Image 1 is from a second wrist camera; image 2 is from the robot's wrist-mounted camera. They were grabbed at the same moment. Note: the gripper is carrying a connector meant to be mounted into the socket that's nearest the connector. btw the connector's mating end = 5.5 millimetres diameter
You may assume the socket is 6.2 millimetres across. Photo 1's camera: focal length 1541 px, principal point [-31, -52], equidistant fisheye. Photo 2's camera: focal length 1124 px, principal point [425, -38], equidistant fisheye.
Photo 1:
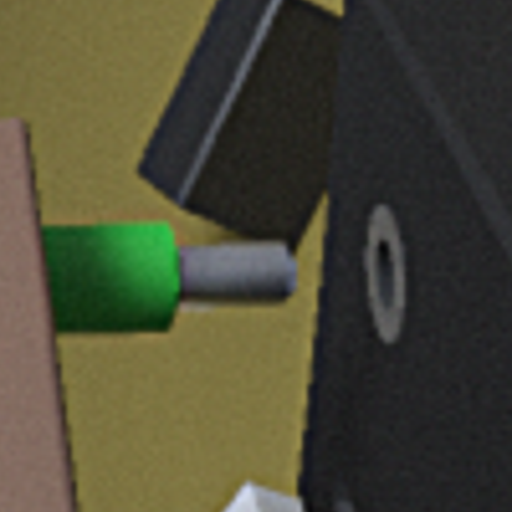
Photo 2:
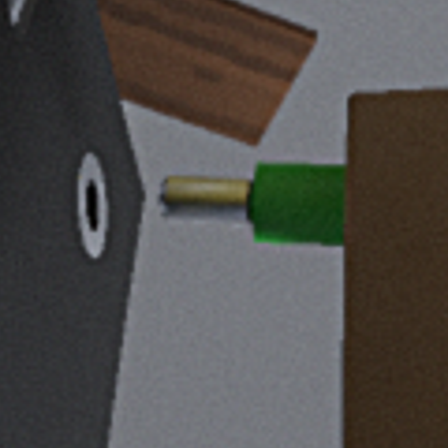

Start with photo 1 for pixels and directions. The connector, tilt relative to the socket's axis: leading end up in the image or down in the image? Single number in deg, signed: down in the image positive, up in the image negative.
2
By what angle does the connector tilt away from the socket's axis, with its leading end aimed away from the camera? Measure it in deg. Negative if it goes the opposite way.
5
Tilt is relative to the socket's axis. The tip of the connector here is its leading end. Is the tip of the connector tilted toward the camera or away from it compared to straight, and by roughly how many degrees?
Away from the camera, 5°
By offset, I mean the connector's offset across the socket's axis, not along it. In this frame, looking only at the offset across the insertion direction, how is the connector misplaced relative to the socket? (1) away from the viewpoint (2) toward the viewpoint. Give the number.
1
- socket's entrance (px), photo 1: [385, 273]
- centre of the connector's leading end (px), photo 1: [290, 273]
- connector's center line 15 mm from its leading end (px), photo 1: [119, 279]
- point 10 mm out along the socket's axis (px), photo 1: [273, 282]
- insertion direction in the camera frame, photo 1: [1.00, -0.04, 0.00]
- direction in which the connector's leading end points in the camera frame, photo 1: [1.00, 0.01, 0.08]
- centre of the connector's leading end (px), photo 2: [162, 197]
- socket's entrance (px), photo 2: [92, 205]
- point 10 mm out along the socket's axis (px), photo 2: [175, 202]
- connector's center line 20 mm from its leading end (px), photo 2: [334, 204]
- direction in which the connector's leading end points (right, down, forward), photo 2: [-1.00, -0.03, -0.04]
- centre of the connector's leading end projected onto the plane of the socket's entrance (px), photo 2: [93, 200]
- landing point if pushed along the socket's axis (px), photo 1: [382, 266]
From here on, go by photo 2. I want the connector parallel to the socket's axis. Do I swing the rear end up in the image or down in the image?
up
